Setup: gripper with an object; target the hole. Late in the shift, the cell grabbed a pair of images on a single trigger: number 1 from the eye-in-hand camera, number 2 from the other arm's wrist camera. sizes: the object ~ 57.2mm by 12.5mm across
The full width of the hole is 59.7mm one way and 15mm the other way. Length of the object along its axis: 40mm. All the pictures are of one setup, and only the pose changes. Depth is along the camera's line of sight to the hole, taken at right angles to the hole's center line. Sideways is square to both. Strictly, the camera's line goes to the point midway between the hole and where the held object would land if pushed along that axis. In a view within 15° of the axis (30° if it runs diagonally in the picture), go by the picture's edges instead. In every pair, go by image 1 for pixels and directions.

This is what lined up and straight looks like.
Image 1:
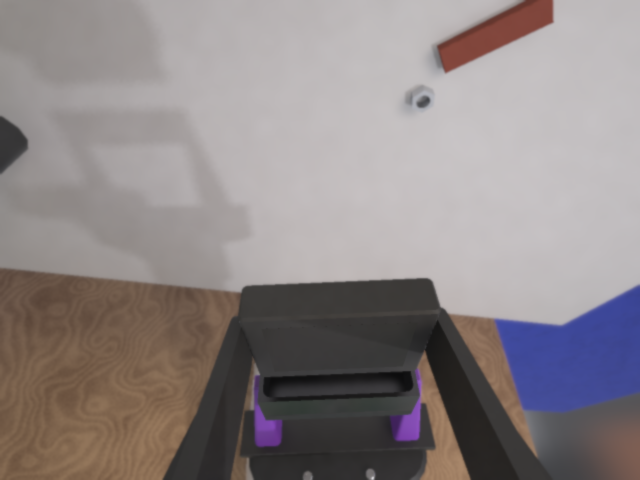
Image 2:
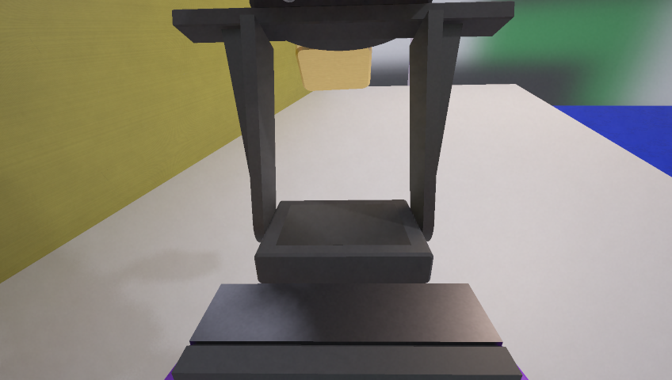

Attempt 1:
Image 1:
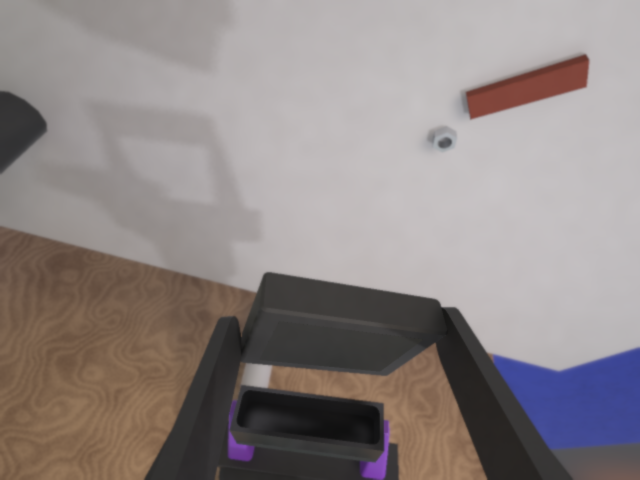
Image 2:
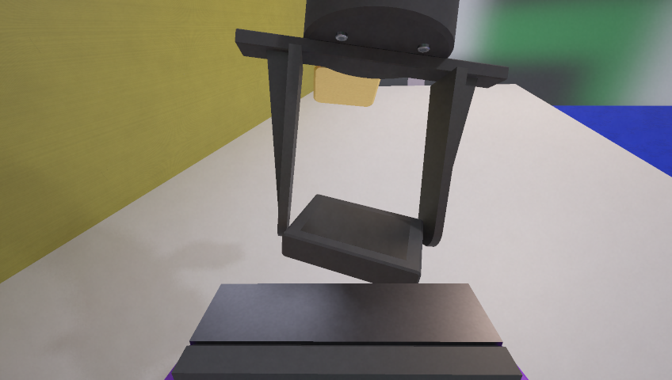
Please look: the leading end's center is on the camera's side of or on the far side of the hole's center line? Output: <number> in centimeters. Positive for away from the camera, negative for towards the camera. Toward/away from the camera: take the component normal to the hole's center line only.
1.22
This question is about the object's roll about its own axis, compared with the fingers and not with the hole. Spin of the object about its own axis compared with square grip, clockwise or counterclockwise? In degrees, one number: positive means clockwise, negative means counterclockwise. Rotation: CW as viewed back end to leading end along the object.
1
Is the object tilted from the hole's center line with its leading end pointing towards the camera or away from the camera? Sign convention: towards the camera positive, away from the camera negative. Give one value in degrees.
-2
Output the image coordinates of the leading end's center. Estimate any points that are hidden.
(317, 353)
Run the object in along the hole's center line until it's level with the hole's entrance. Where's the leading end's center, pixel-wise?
(314, 387)

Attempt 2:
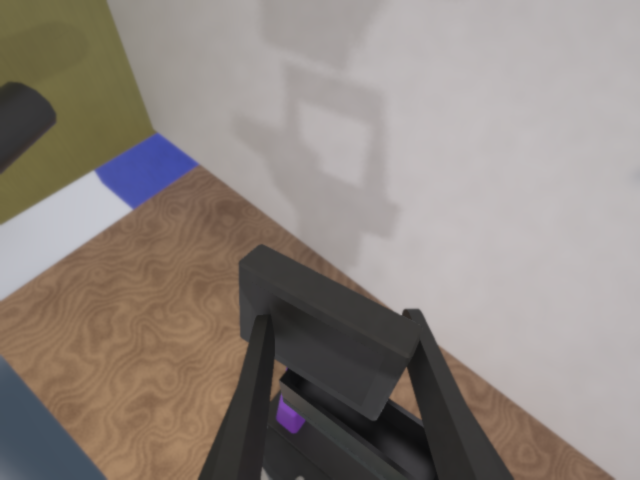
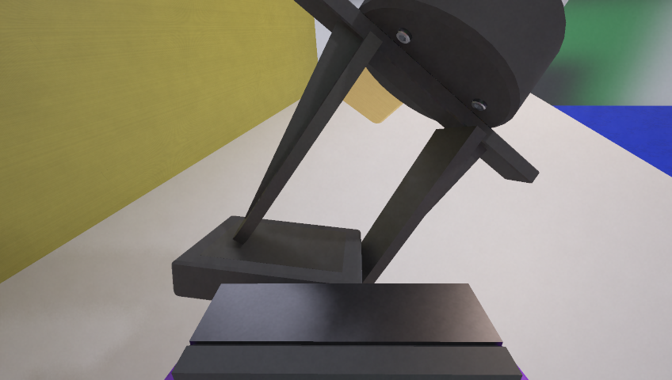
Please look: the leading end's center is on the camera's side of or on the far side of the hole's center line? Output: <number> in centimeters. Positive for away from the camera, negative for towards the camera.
1.15
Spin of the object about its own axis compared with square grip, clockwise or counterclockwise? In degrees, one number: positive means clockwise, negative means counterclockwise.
31
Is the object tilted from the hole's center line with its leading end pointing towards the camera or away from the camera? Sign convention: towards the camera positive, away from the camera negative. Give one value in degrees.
6
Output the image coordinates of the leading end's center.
(310, 364)
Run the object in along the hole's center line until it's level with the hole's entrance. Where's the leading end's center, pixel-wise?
(311, 372)

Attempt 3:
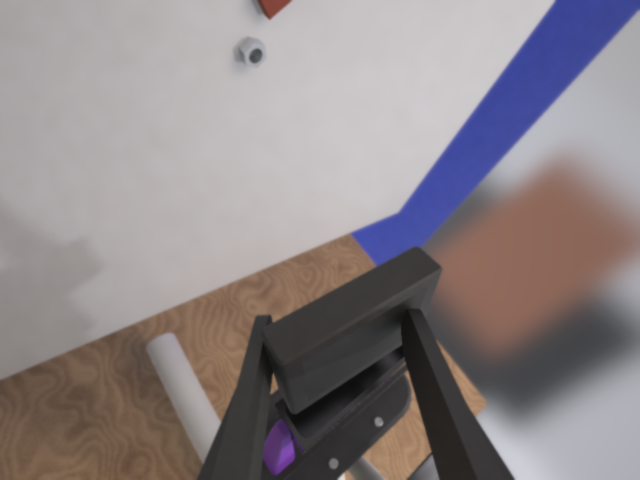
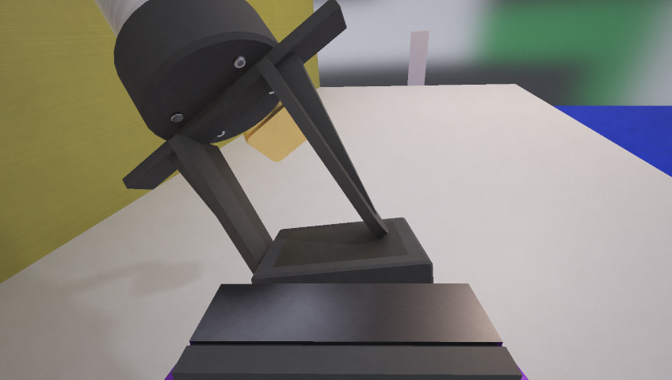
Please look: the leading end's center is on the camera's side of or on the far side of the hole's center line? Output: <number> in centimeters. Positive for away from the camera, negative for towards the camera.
0.08
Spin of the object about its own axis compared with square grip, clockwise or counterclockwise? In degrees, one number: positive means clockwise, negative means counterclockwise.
-30
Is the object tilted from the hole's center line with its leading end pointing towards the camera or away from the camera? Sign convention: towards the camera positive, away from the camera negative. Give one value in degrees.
4
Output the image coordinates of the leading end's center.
(352, 357)
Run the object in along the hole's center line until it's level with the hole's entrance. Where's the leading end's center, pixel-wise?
(348, 366)

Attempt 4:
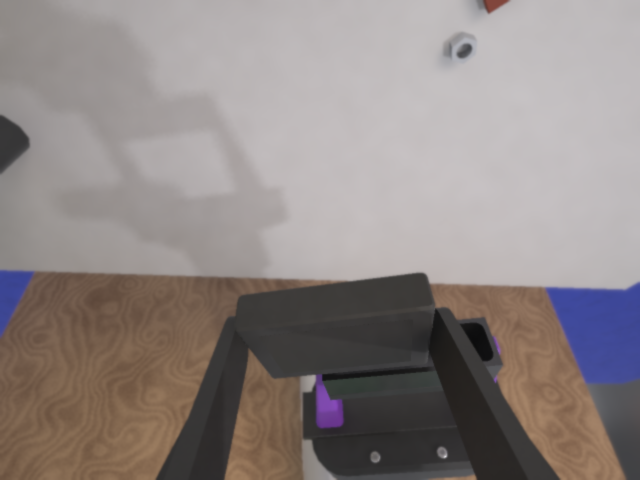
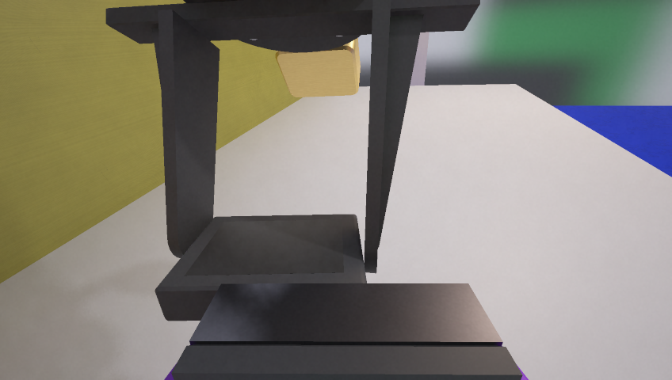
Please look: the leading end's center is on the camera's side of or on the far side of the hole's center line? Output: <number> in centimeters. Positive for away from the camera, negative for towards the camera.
-0.24
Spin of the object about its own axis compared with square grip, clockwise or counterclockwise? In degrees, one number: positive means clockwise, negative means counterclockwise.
0
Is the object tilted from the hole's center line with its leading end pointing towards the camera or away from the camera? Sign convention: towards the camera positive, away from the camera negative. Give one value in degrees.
0
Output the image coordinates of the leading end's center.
(346, 355)
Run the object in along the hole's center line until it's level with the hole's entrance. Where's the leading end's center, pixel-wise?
(346, 356)
